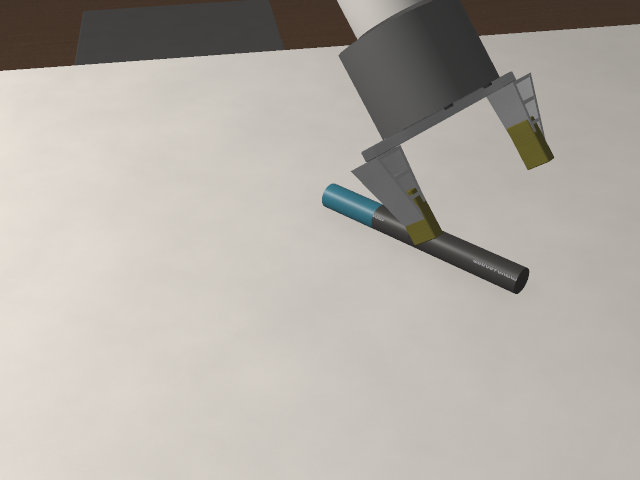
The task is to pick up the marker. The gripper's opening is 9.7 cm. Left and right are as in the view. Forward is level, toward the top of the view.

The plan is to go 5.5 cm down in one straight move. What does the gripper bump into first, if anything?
The table
